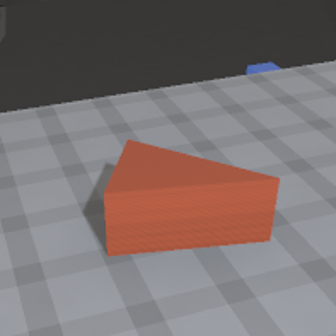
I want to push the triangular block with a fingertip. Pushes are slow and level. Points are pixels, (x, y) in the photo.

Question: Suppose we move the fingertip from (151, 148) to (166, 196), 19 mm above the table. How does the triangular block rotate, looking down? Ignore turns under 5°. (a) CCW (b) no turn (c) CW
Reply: a
